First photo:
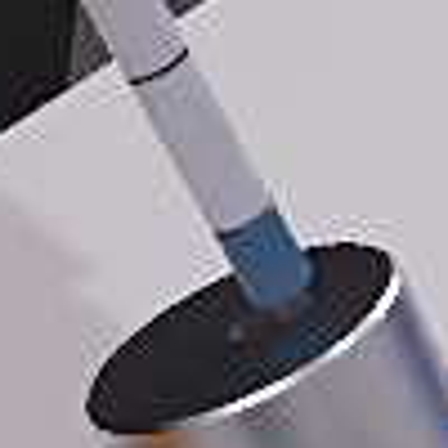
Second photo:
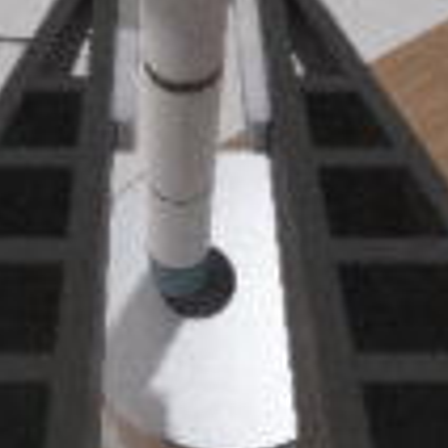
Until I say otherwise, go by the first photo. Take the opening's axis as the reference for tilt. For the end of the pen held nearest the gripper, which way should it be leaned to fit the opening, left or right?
right
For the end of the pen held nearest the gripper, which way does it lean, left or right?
left
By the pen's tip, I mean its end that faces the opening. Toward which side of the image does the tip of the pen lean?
Right
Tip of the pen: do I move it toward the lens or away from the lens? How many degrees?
Toward the lens, 2.6°
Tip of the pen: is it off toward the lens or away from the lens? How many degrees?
Away from the lens, 2.6°
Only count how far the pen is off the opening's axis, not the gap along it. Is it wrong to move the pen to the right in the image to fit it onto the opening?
Yes
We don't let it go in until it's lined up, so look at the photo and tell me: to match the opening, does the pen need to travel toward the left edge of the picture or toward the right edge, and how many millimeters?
Toward the left edge, 3.3 mm
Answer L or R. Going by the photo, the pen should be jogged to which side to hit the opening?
L
